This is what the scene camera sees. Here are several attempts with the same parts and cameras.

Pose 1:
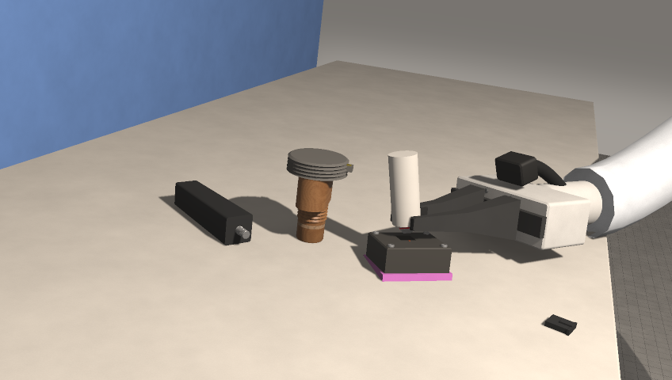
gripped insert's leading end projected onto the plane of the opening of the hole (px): (406, 237)

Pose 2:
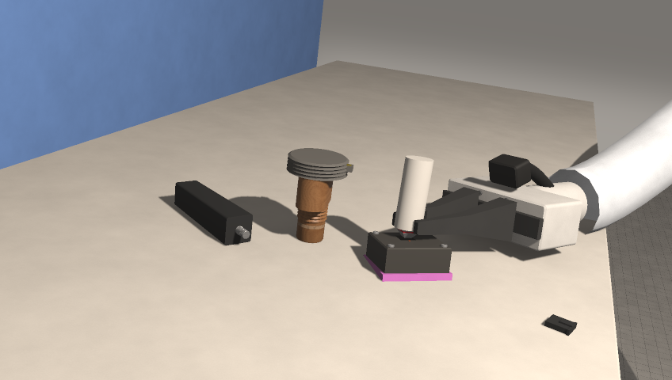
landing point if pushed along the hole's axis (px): (406, 237)

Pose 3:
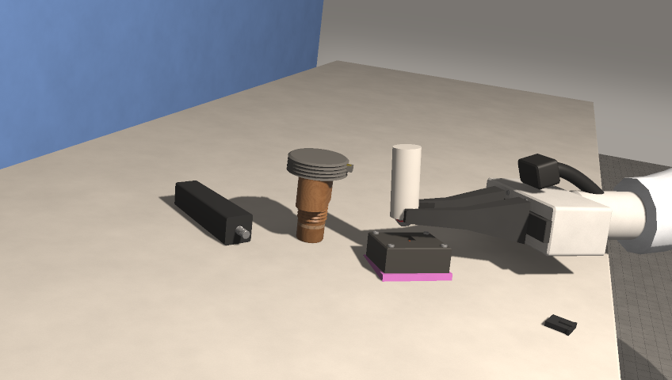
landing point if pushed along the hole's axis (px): (402, 235)

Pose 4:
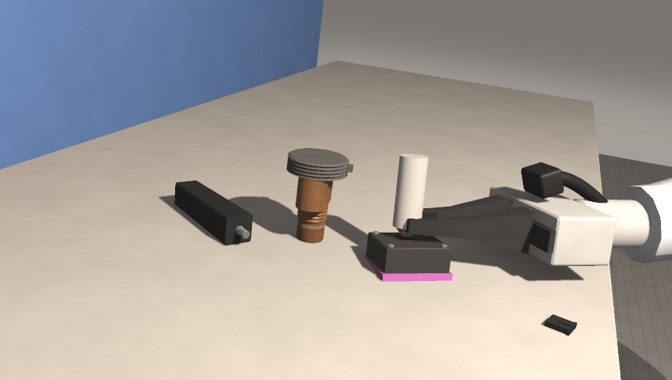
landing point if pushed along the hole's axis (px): (405, 237)

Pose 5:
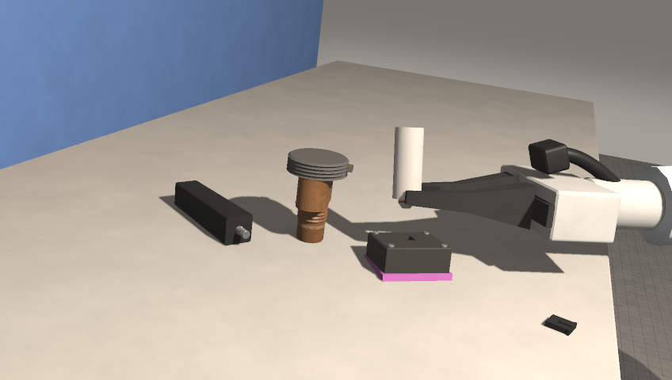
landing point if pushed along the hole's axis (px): (403, 235)

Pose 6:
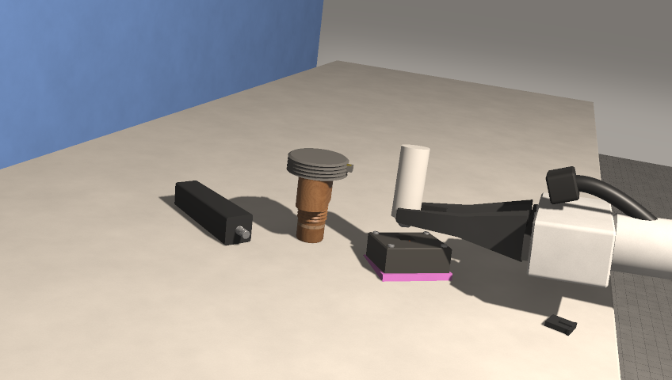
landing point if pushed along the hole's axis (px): (402, 237)

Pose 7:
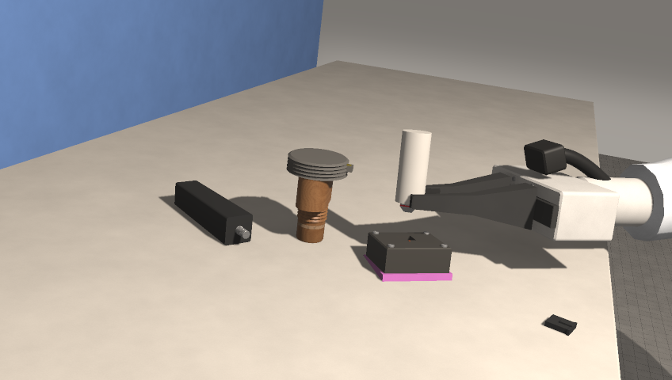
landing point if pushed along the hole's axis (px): (405, 236)

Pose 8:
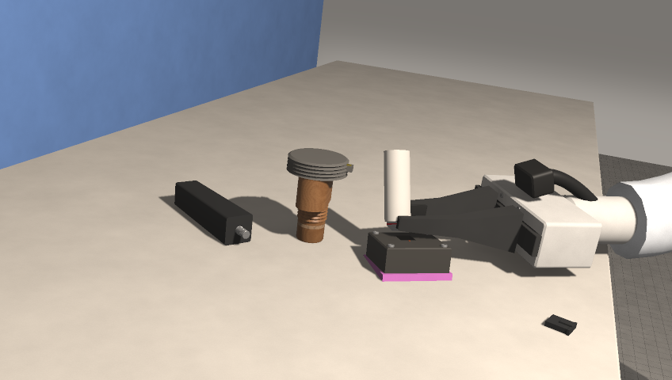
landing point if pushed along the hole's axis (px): (397, 235)
